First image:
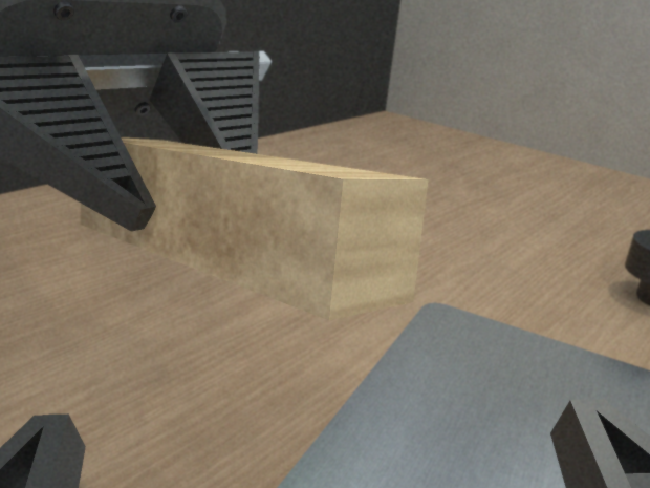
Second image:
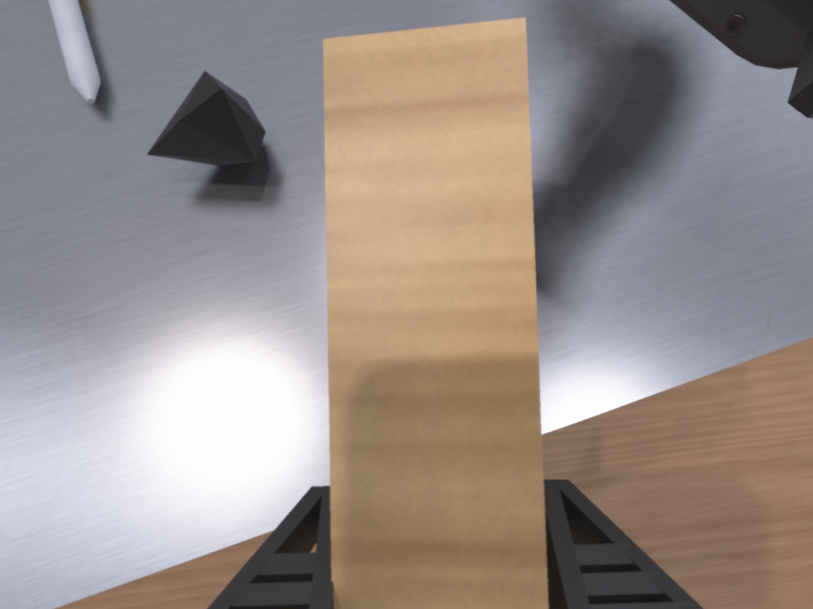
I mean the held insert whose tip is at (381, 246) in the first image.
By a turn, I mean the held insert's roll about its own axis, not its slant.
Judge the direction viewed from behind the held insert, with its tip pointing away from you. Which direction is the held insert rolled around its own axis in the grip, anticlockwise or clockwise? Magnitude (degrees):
anticlockwise, 8.6°

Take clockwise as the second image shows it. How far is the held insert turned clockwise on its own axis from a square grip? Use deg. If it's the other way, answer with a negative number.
-8.6

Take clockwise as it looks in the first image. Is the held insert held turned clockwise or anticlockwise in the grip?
clockwise

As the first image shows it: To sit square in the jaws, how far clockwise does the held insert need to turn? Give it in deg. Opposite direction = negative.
-8.6
